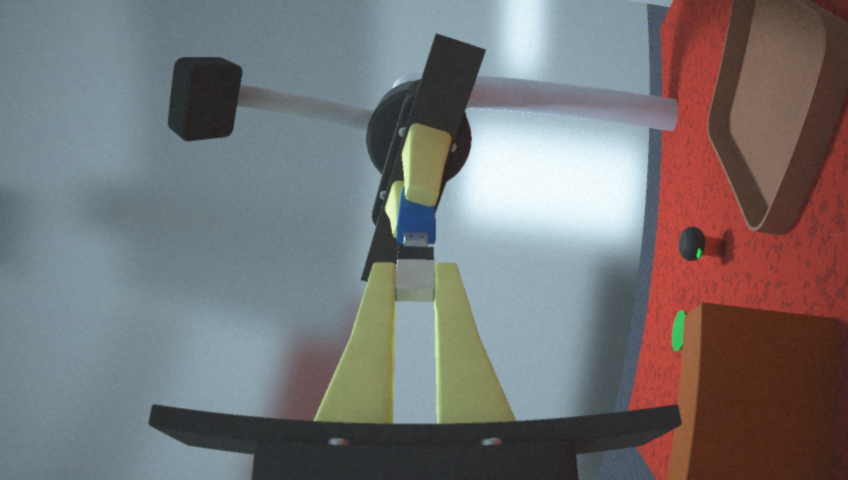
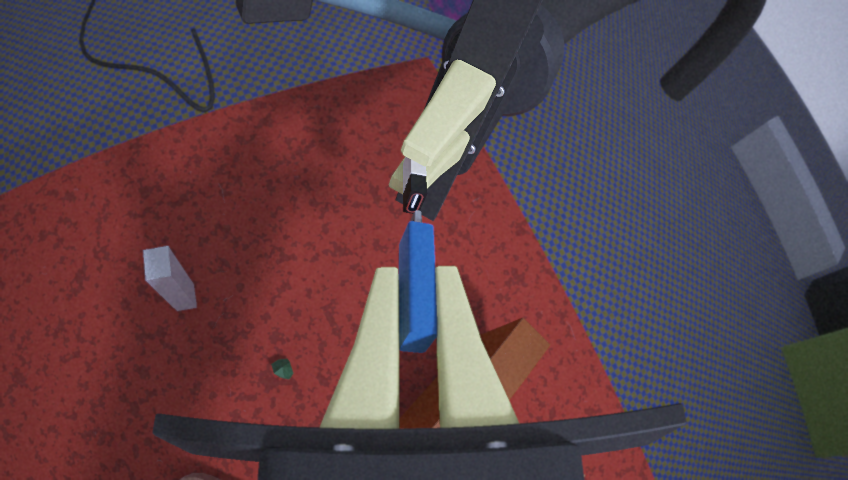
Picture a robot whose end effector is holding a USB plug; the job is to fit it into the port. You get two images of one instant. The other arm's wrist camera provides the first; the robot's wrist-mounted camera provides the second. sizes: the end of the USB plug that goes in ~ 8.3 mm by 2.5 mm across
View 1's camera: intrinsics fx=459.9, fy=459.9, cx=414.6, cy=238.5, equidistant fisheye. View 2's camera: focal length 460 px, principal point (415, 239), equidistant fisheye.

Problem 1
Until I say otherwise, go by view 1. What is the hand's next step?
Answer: It's lined up and straight, so push it straight in.
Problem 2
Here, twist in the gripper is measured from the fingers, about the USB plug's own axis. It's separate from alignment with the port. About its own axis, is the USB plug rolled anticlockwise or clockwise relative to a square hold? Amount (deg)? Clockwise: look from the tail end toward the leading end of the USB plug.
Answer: 16 degrees clockwise
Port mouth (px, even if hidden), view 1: (416, 253)
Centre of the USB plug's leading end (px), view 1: (415, 244)
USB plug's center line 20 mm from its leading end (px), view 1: (416, 219)
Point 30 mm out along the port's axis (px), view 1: (417, 216)
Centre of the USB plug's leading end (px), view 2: (415, 217)
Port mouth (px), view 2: (414, 202)
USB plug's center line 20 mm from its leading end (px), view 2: (416, 269)
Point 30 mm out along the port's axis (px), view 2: (416, 278)
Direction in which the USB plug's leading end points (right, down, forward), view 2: [-0.02, -0.80, 0.60]
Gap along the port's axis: 0.68 cm
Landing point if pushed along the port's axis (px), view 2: (414, 202)
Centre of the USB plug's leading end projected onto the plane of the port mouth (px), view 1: (415, 253)
